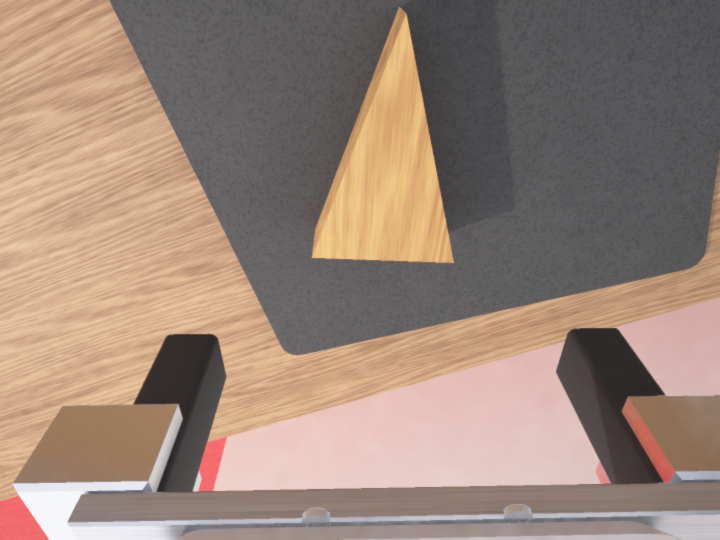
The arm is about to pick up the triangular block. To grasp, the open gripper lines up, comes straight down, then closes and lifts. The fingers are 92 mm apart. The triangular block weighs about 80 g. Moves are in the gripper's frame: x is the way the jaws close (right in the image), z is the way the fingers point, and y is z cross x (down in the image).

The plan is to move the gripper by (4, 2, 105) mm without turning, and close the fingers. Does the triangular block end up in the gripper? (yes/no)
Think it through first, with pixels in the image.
Open fingertips: (284, 200) and (484, 198)
Their height above the table: 41 mm
Way in: clear.
Between the pads: nothing. They close 9 mm short of it.
Answer: no
